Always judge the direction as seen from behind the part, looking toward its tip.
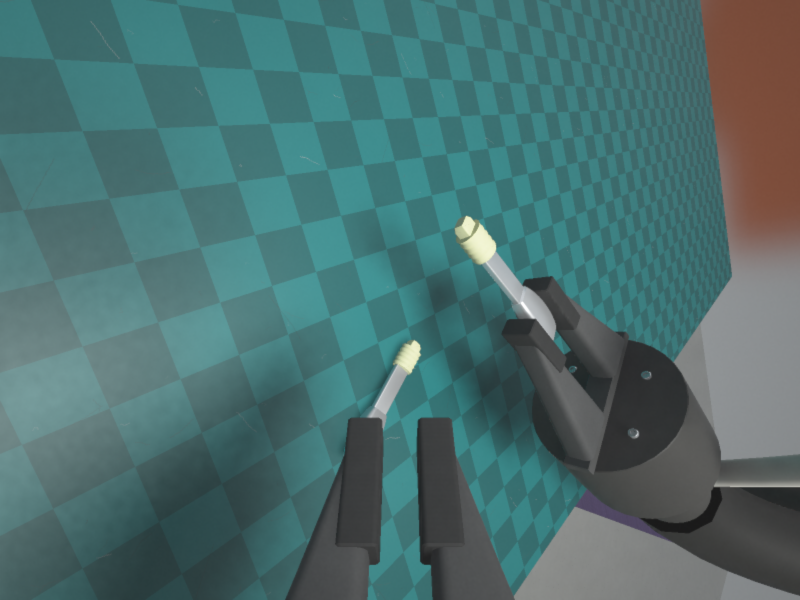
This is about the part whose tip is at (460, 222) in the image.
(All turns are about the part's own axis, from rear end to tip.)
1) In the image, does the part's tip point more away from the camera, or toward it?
toward
